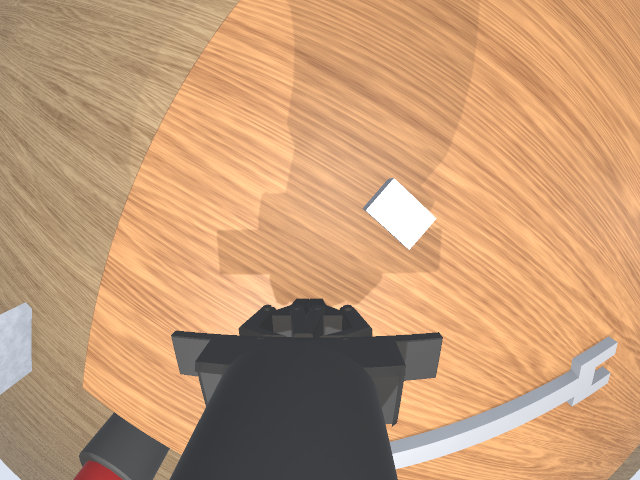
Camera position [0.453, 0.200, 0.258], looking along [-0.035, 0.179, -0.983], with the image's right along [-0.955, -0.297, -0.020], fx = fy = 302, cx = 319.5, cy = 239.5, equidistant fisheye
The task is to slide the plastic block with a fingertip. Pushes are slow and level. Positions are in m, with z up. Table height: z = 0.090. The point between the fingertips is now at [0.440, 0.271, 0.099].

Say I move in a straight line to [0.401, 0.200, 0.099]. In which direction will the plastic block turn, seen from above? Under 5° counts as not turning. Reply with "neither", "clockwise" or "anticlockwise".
anticlockwise

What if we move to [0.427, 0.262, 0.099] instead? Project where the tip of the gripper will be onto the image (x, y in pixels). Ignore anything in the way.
[337, 305]
